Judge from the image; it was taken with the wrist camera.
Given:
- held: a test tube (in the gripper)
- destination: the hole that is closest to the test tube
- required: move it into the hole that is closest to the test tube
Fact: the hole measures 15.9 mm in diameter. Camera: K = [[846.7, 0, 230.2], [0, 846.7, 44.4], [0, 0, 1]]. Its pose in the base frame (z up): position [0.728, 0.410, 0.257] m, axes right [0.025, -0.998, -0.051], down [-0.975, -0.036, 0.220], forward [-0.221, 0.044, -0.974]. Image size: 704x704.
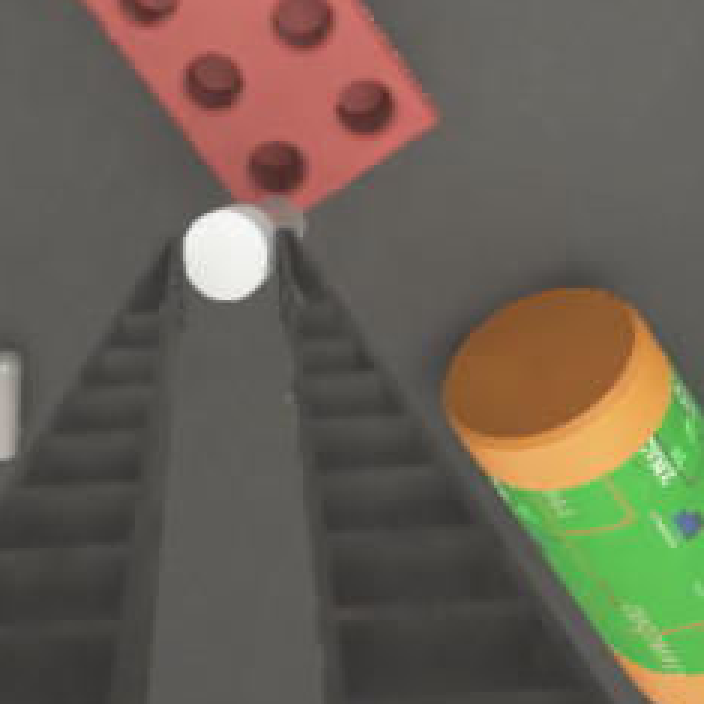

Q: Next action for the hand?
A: Tilt the test tube's back end 12° right and 18° away from the camera, pivoting on its tip. Shift the test tube 4.7 mm toward the camera. Then push it straight in.
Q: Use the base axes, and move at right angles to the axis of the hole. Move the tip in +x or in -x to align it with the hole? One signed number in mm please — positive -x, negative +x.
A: -4.7
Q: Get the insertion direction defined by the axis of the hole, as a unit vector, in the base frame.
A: [0.00, 0.00, -1.00]
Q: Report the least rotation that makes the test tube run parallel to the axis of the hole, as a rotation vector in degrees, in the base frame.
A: [13, -17, 0]
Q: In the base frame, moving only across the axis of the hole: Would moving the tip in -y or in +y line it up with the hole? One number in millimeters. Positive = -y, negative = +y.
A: -0.4
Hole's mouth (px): (276, 169)
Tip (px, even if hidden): (276, 223)
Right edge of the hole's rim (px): (303, 169)
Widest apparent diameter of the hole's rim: 56 px
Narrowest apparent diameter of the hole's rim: 52 px
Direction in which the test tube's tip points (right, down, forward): [0.25, 0.09, 0.96]
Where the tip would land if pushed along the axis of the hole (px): (276, 184)
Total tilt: 21°
